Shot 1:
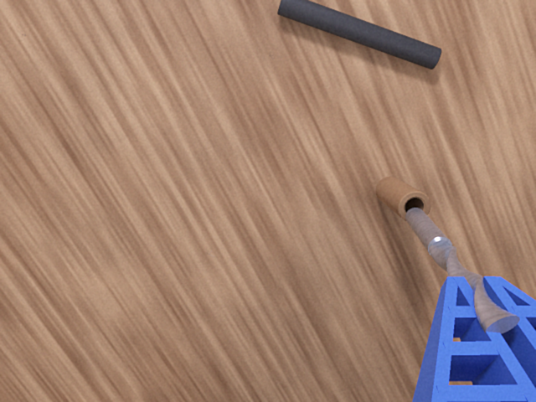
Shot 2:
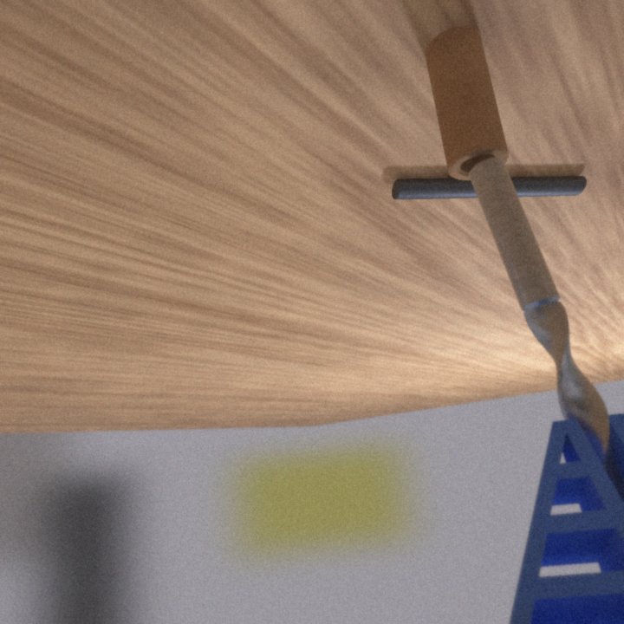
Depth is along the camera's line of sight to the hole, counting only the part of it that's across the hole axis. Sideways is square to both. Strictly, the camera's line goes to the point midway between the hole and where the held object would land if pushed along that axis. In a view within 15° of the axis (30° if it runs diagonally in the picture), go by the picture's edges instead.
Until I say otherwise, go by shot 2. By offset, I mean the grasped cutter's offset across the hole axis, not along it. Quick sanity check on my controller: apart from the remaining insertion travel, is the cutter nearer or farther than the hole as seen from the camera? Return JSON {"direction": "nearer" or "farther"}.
{"direction": "nearer"}
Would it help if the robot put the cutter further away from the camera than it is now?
Yes
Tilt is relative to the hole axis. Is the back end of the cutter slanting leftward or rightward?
It slants rightward.
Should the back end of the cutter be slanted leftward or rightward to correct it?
It should be slanted leftward.
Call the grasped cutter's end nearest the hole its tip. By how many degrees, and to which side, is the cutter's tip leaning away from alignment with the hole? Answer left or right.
8 degrees, left
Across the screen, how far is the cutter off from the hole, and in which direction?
1 mm to the right
